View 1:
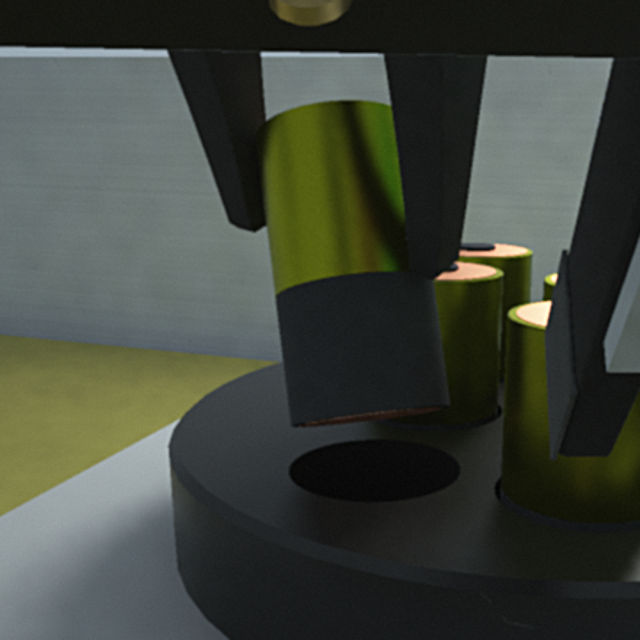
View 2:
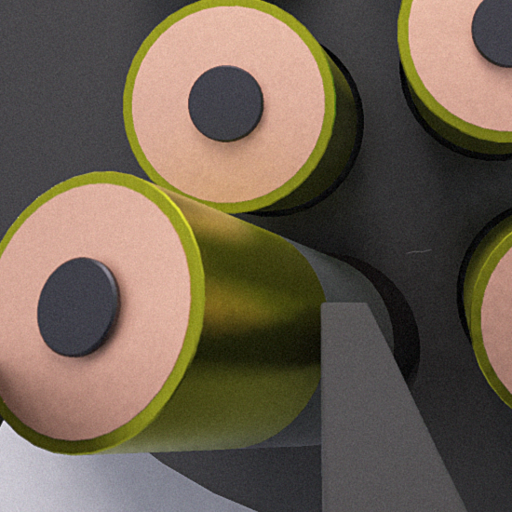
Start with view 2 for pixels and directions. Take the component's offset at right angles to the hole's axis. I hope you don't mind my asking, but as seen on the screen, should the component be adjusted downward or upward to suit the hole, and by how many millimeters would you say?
Downward, 1.5 mm
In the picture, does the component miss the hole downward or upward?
It misses upward in the picture.
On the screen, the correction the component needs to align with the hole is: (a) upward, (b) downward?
(b) downward
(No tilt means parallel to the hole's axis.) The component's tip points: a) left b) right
b
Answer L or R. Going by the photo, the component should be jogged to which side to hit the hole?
R
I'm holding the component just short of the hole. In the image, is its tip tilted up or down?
Down
